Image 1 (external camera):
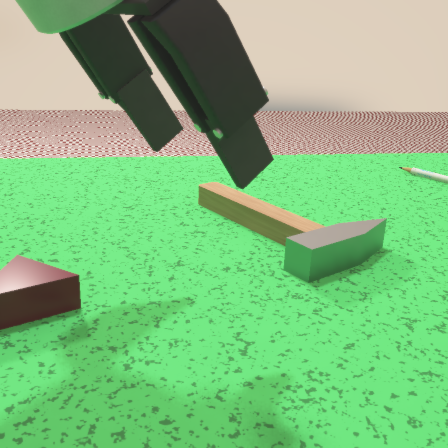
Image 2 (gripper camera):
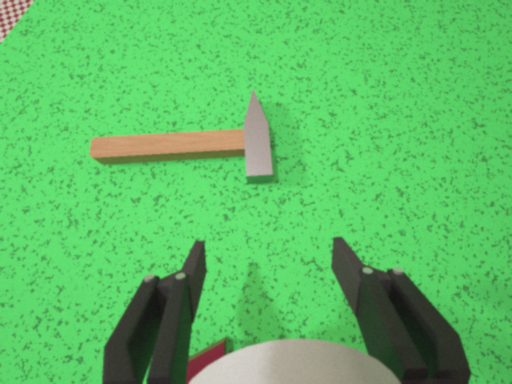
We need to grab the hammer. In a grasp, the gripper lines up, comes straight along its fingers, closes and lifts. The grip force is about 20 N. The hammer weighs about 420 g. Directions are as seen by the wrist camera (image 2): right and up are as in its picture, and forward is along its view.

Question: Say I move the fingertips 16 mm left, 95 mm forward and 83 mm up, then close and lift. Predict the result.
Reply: It's held firmly, and lifts cleanly.

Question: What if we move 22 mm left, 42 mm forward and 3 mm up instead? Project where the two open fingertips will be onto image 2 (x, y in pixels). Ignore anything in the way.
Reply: (186, 241) and (289, 238)

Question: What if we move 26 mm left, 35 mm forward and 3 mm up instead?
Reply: (180, 242) and (286, 239)

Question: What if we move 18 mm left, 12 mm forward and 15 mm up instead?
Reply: (182, 230) and (300, 227)

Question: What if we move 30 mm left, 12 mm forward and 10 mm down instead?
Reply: (165, 266) and (283, 263)

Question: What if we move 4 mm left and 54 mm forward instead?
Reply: (212, 241) and (310, 239)

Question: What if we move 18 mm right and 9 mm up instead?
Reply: (234, 241) and (360, 238)
